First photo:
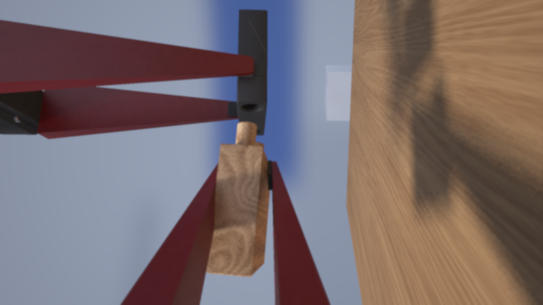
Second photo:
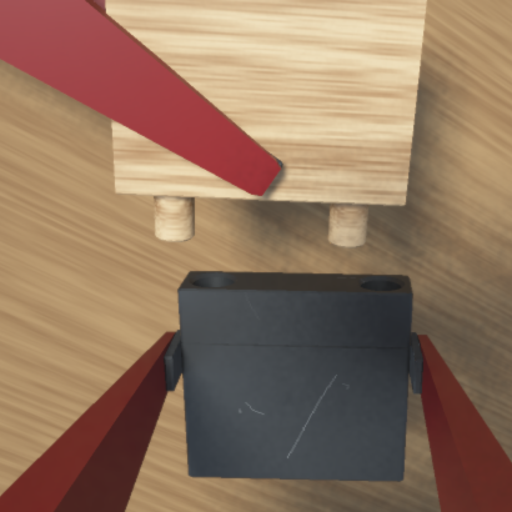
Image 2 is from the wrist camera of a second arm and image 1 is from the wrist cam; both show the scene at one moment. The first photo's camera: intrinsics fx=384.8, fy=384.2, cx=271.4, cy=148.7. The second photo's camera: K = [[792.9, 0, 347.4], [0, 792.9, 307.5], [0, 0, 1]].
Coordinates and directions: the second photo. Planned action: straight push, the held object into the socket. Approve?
Not yet. Swing the held object's rear end 3 degrees left and 5 degrees to the far side, pivoting on its leading end. Twist it 6 degrees clockwise, as seen from its rear end. Move the held object 7.3 mm right and 1.0 mm to the near side. Then guide it straight in.
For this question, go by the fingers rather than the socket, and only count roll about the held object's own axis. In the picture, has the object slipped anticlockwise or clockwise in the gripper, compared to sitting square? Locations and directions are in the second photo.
anticlockwise
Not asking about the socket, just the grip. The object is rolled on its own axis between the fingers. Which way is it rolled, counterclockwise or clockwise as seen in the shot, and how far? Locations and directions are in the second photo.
Counterclockwise, 5°
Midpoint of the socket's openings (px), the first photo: (252, 121)
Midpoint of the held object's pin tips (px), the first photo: (252, 134)
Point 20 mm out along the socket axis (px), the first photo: (251, 161)
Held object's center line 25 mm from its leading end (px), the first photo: (247, 188)
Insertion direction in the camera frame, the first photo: [0.00, -0.97, 0.25]
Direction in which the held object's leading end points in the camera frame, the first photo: [0.08, -0.98, 0.20]
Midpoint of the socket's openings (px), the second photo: (297, 281)
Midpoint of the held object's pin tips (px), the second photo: (261, 239)
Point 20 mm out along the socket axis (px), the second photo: (296, 188)
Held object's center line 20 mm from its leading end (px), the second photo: (264, 145)
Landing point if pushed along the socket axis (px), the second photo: (262, 280)
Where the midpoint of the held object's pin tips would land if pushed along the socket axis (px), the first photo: (252, 116)
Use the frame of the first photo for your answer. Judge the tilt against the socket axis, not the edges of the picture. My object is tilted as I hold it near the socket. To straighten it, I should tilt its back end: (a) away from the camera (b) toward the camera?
b
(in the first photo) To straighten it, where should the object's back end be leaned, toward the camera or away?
It should be leaned toward the camera.
